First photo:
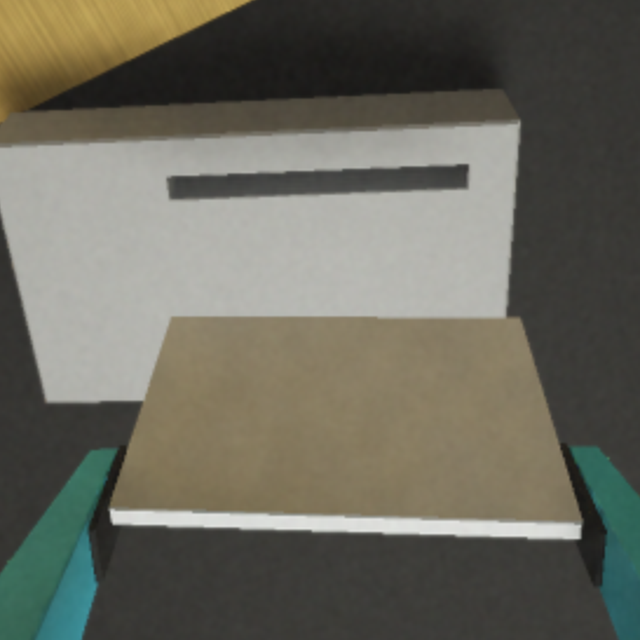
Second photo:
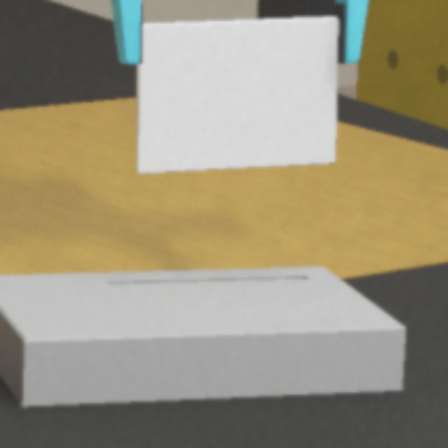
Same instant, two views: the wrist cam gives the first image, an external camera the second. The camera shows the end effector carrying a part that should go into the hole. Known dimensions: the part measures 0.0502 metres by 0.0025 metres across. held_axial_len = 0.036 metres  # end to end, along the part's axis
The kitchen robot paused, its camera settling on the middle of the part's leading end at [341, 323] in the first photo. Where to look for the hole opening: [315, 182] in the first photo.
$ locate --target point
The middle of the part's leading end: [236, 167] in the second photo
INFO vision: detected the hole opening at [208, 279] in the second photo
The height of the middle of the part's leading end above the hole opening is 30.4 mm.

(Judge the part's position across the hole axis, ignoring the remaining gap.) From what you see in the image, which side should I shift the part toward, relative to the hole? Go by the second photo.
The left
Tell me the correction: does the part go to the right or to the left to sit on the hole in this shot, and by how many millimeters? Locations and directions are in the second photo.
To the left, 5.7 millimeters
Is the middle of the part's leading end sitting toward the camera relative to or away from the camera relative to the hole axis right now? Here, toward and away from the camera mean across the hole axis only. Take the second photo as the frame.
Toward
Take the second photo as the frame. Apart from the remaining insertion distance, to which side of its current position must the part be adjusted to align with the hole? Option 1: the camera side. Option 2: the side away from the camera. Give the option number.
2
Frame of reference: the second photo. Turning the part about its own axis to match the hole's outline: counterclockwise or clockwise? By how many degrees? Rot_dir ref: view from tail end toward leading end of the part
0 degrees
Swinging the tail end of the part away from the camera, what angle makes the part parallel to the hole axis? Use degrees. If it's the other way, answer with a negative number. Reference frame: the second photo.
1
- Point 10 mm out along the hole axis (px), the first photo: [315, 209]
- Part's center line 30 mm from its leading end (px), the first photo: [338, 479]
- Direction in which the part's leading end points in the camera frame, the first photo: [0.10, -0.46, 0.88]
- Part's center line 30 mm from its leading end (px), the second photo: [238, 46]
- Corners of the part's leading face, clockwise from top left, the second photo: [136, 171], [331, 161], [334, 163], [139, 173]
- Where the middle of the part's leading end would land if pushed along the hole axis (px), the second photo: [230, 286]
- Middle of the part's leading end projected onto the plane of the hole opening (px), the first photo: [336, 222]
